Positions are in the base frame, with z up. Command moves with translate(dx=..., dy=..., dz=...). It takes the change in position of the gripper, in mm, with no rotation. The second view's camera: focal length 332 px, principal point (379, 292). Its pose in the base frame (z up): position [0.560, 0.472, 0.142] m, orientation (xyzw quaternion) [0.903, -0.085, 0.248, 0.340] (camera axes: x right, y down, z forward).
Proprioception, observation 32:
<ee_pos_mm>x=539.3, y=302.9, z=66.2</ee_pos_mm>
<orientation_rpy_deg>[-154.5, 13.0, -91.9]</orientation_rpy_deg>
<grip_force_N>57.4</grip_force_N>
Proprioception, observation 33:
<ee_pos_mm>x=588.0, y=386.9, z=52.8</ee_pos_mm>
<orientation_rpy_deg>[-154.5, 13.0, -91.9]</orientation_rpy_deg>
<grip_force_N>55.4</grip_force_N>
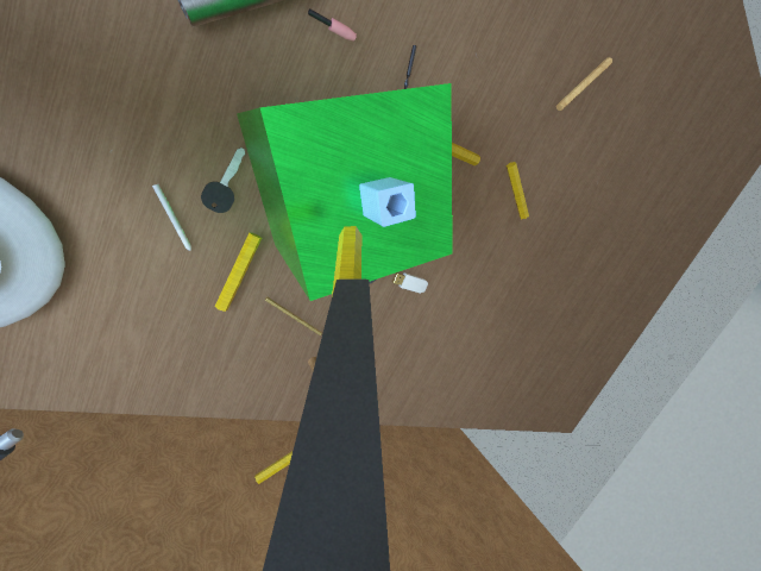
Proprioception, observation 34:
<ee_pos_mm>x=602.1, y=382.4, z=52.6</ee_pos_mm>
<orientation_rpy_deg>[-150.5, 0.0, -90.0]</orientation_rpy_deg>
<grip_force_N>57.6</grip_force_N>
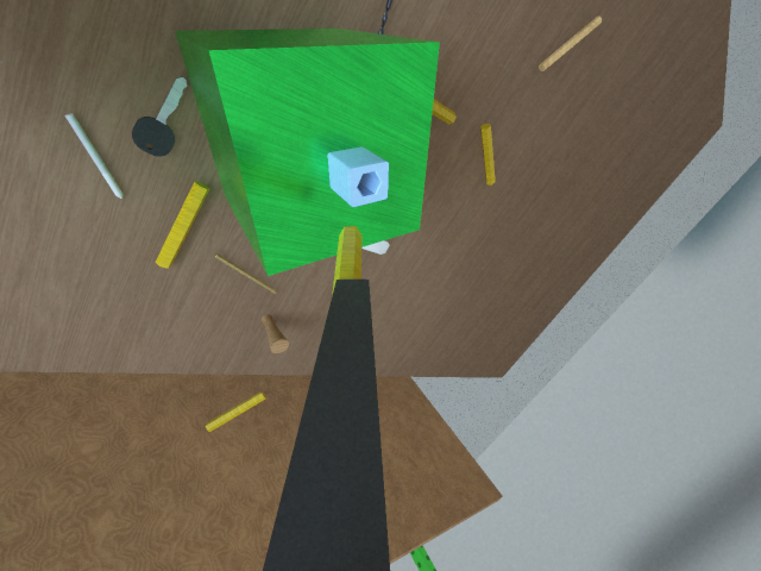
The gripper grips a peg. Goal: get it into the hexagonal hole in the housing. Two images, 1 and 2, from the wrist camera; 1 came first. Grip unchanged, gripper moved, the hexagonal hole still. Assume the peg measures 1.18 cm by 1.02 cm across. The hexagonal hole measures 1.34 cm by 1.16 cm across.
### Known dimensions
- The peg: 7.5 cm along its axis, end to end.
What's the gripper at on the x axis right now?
602.1

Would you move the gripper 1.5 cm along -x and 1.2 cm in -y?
translate(dx=-15.0, dy=-12.0, dz=0.0)

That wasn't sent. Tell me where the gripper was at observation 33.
x=588.0, y=386.9, z=52.8

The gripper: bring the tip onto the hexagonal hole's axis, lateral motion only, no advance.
translate(dx=14.1, dy=22.5, dz=0.0)
